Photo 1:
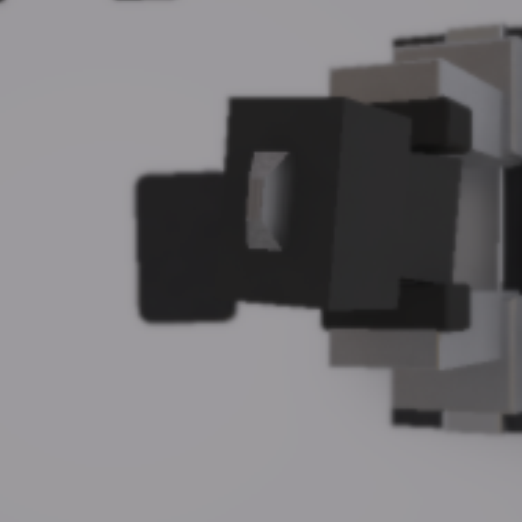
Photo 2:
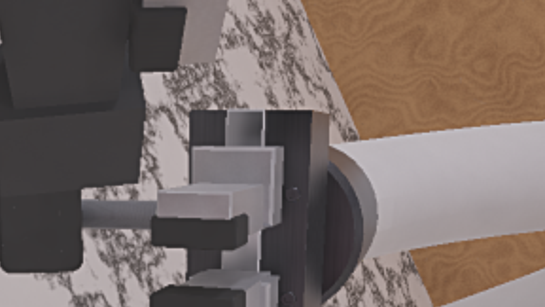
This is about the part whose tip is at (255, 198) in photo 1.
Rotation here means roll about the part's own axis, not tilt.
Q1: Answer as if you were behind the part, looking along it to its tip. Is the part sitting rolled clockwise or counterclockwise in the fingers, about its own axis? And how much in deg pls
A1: counterclockwise, 4°

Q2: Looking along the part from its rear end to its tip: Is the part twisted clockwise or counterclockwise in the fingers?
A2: counterclockwise
